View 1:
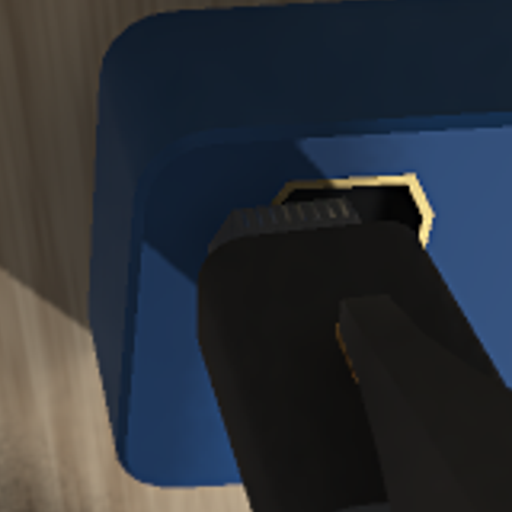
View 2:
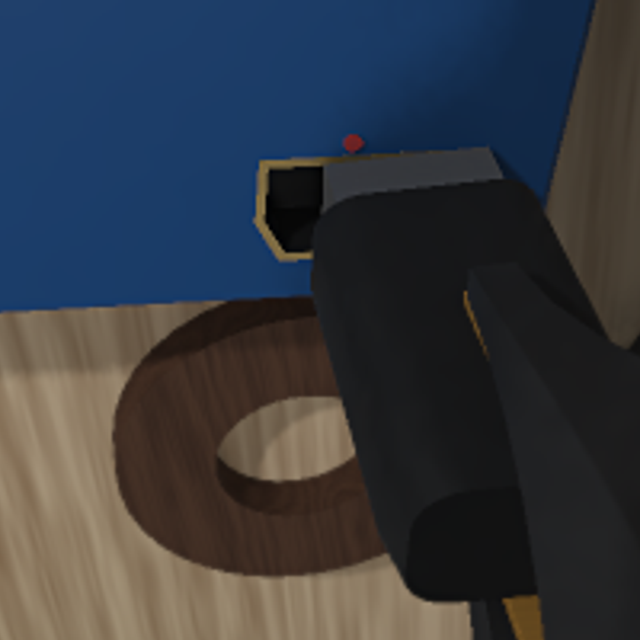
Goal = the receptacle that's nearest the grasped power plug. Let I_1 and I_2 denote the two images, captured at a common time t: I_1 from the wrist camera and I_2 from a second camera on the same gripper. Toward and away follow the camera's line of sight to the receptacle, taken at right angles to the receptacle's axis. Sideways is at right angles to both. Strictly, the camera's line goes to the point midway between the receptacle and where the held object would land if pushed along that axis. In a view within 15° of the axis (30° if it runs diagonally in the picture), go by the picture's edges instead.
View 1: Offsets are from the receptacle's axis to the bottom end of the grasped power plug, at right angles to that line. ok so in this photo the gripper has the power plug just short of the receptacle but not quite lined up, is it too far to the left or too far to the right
too far to the left

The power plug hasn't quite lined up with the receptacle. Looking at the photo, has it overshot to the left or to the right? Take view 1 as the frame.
It has overshot to the left.

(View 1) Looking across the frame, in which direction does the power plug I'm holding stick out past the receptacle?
To the left.

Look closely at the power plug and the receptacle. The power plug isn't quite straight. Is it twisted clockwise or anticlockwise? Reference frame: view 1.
anticlockwise

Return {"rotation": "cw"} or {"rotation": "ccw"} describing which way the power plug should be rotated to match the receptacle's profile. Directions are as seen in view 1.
{"rotation": "cw"}

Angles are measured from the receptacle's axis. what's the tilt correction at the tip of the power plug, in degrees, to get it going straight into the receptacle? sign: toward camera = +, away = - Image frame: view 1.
+2°
